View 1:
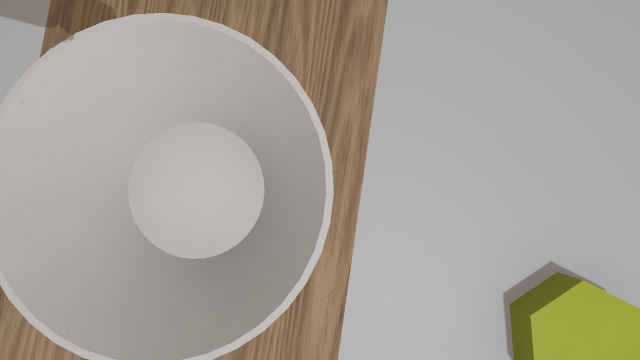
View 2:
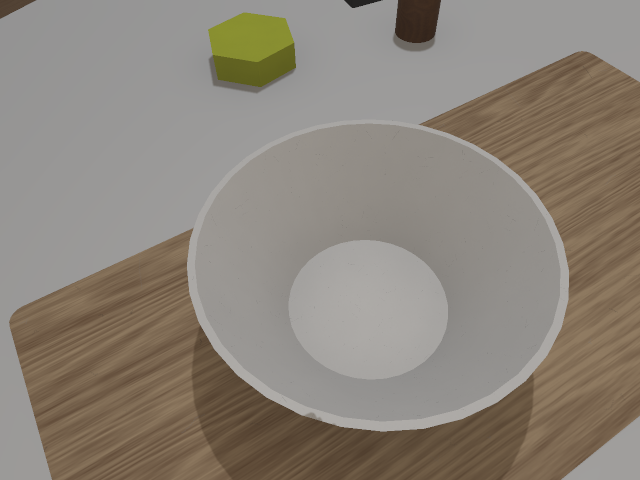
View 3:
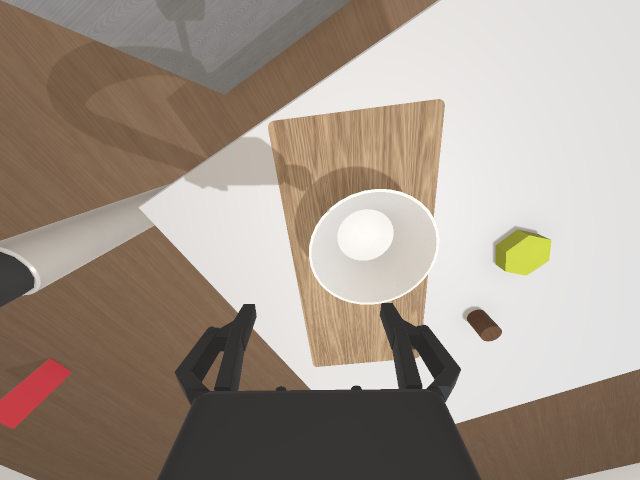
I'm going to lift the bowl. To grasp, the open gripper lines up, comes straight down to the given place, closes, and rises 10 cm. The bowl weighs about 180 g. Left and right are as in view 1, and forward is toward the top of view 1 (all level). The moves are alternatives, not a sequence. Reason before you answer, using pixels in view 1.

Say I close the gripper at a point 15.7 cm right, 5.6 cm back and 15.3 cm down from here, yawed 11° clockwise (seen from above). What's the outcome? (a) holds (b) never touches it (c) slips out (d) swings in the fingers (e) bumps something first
Open fingertips: [270, 179] and [425, 256]
Their height above the table: 3.6 cm
Way in: clear.
The fingers overlap it by 2.4 cm from their tips.
Width at the pads: 2.2 cm
Once gripped, the pads press on it about 25° from head-on.
Weight: about 180 g
Center of mass: [182, 188], 7.5 cm horizontally from the middle of where it's gripped
That's more twist than the pads can resist.
Answer: d

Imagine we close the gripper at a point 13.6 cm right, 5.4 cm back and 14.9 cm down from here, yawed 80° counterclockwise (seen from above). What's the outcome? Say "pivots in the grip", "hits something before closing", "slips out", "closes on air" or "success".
Open fingertips: [271, 296] and [344, 134]
Their height above the table: 4.1 cm
Way in: a finger hits the bowl at [277, 314].
Answer: hits something before closing
